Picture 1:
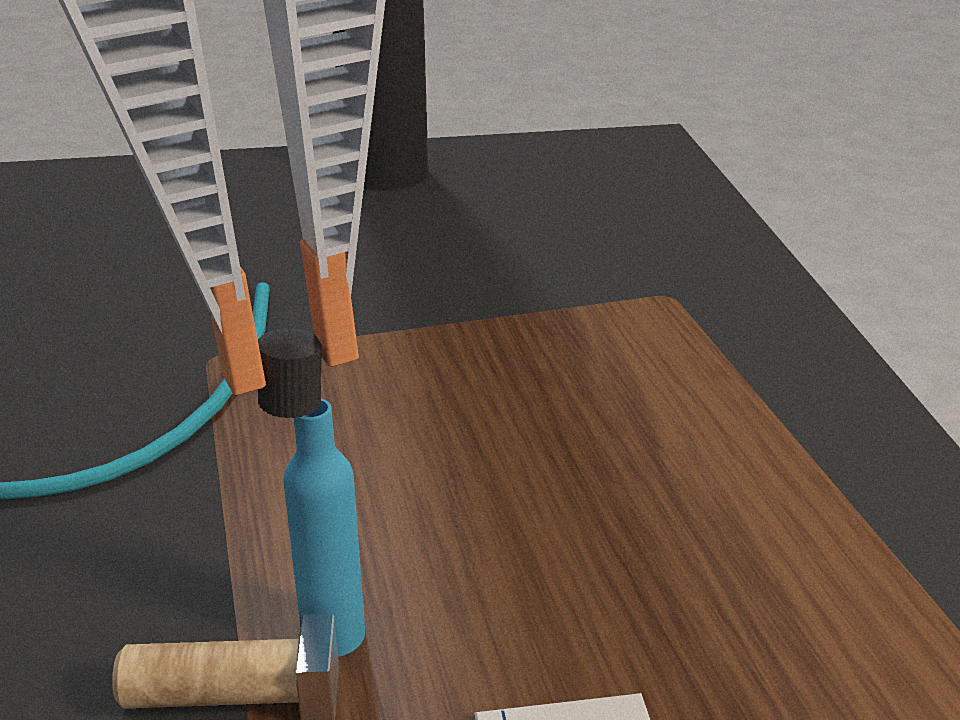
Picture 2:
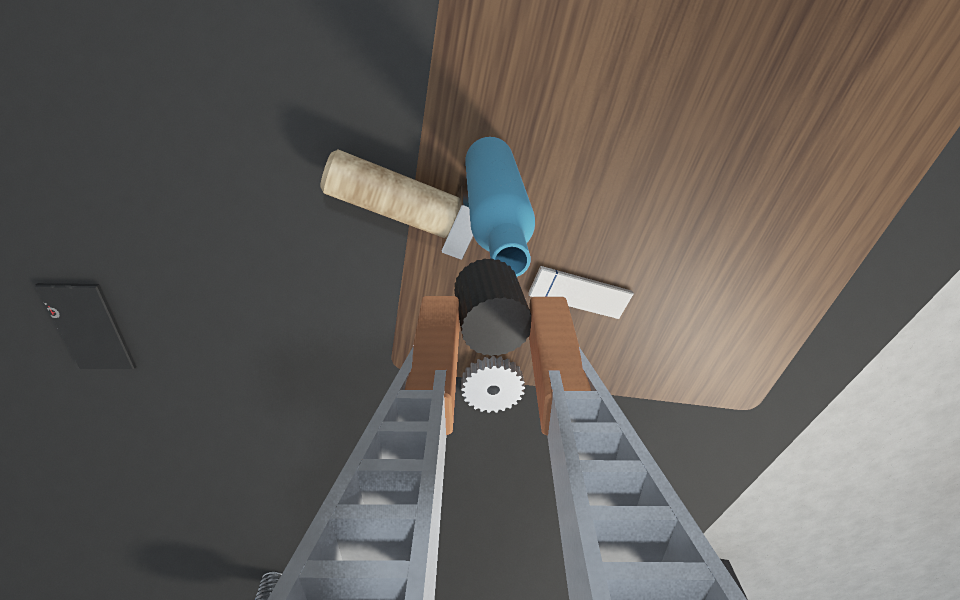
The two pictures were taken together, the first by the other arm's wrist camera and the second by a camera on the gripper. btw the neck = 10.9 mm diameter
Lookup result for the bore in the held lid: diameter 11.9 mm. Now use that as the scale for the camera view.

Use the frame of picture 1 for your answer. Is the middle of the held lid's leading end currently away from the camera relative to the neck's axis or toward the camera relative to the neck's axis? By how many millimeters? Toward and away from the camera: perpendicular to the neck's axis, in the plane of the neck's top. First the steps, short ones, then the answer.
Picture 1: leading end at (289, 401), neck at (312, 408)
Picture 2: leading end at (486, 286), neck at (511, 261)
Let g be the gap along the axis, d the offset away from picture 1's camera, and s the offset to the right in picture 1
s ≈ -6.0 mm
In picture 1 it looks 2.5 mm out along the axis: 0.83 g + 0.56 d + 0.01 s = 2.5
In picture 2 it looks 5.1 mm out along the axis: 0.49 g - 0.77 d + 0.41 s = 5.1
Solving: g = 6.8 mm, d = -5.5 mm
Final answer: Toward, 5.5 mm
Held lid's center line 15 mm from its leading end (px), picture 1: (289, 354)
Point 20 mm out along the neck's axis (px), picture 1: (306, 347)
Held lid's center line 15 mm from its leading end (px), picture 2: (495, 319)
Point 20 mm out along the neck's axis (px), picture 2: (519, 301)
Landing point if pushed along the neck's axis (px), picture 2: (484, 273)
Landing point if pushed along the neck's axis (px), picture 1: (291, 421)
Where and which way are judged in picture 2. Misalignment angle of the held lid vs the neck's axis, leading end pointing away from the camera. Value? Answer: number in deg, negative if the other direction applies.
-1
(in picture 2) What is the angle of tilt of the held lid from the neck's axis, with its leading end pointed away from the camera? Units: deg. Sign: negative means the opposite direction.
-1
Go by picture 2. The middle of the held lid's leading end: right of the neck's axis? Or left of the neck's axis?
Left
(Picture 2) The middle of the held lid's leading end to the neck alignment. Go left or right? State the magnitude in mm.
Right, 7.8 mm
